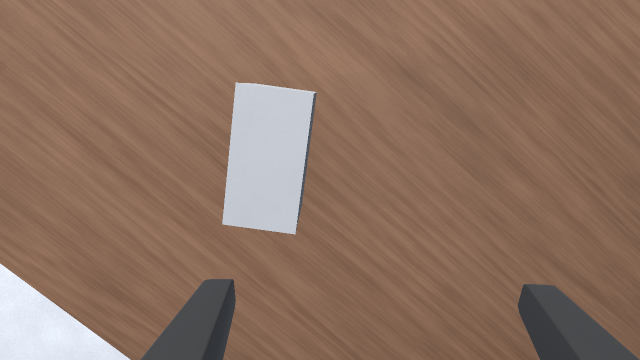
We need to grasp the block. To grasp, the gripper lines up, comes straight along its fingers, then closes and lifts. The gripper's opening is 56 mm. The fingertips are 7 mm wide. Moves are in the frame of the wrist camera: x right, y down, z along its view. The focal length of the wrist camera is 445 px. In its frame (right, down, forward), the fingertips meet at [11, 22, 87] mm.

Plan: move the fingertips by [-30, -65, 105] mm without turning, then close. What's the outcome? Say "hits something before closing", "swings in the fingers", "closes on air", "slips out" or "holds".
holds

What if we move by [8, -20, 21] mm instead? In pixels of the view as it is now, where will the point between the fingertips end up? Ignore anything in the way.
[400, 190]

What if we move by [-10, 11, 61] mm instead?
[322, 278]
